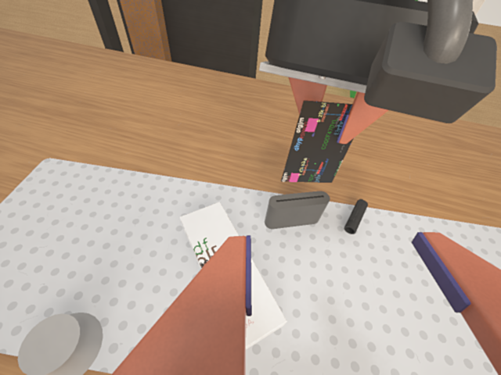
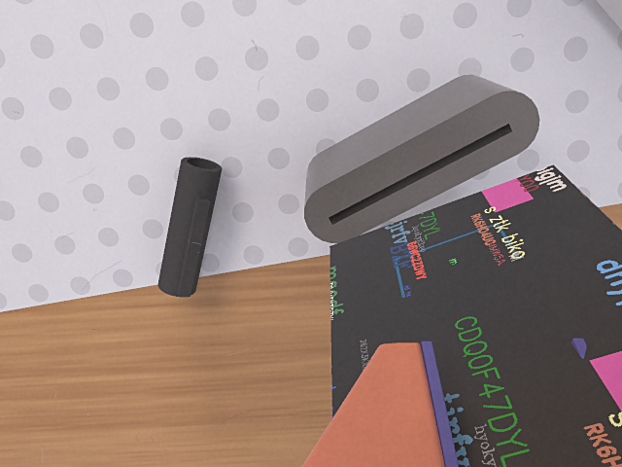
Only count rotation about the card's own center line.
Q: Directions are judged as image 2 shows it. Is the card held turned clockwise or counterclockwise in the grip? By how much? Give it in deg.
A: Counterclockwise, 22°
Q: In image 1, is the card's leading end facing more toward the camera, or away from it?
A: Away
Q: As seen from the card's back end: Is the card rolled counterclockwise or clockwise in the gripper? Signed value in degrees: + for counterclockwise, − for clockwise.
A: +22
